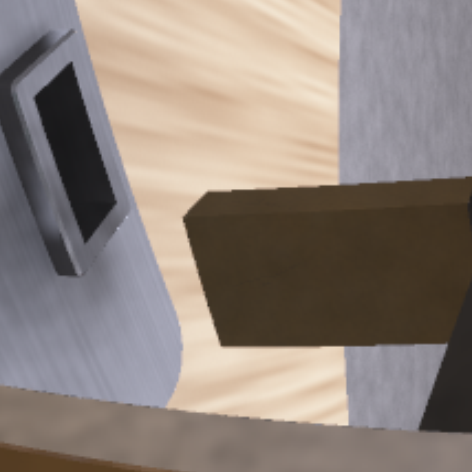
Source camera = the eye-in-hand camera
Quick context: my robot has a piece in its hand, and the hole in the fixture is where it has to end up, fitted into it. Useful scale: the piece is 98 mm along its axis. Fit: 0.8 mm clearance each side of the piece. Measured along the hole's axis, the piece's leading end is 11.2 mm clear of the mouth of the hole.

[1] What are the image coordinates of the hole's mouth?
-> x=76, y=153

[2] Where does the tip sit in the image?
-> x=211, y=269

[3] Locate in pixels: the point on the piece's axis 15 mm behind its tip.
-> x=329, y=266

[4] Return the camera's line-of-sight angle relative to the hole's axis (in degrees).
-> 55

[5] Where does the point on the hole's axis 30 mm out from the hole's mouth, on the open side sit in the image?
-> x=319, y=151

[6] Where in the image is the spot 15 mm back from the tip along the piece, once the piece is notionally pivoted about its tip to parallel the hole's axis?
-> x=329, y=271

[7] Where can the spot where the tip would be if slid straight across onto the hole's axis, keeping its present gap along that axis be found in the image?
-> x=160, y=153

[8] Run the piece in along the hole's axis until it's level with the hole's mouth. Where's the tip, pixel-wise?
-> x=131, y=267

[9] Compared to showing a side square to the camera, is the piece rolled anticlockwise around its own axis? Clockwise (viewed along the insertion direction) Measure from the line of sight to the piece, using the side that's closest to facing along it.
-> Yes

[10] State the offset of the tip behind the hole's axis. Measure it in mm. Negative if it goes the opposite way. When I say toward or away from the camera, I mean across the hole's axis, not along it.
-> 11.5

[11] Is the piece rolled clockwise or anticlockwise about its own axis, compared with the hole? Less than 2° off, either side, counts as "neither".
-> Clockwise

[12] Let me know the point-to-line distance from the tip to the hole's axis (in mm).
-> 17.1
